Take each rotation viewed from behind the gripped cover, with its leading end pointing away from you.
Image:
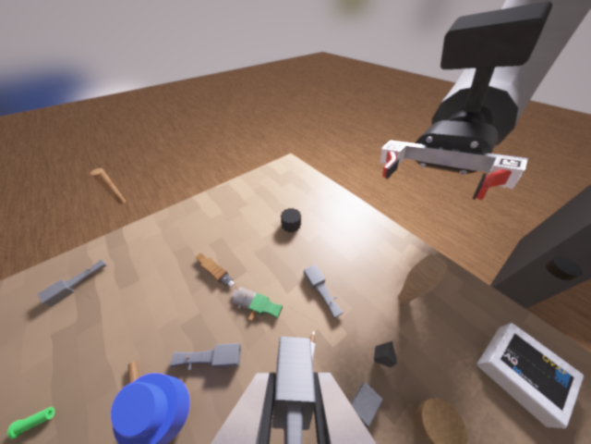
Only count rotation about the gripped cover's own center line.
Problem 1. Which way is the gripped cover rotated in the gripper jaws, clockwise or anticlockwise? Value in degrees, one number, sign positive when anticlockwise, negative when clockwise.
-6
